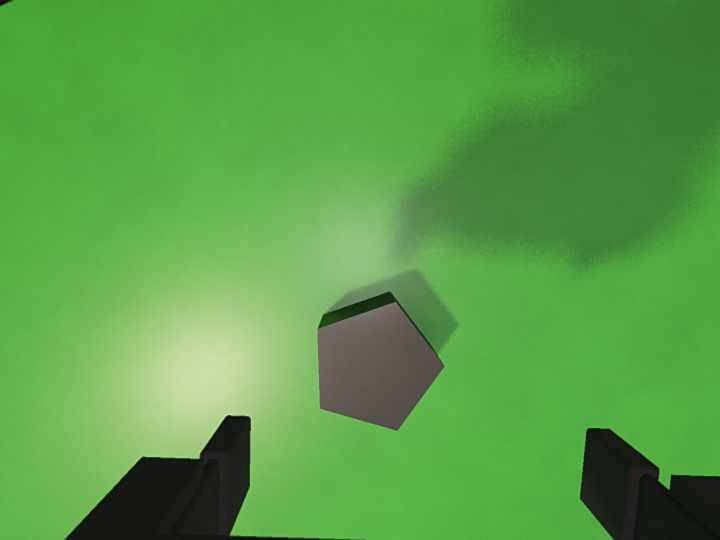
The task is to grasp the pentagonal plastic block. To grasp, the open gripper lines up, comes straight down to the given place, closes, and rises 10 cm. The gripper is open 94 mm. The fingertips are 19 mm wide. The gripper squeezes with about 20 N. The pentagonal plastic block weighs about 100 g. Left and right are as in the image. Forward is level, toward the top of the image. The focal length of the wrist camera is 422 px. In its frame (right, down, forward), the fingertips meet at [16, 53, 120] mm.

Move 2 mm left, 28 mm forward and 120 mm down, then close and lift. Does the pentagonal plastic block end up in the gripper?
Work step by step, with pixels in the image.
Open fingertips: [298, 291] and [466, 297]
Their height above the table: 16 mm
Way in: clear.
The fingers overlap it by 21 mm from their tips.
They meet a corner or a slope.
That's too steep for friction to hold.
Answer: No.

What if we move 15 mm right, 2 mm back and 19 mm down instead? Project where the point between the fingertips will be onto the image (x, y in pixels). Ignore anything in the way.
[453, 431]
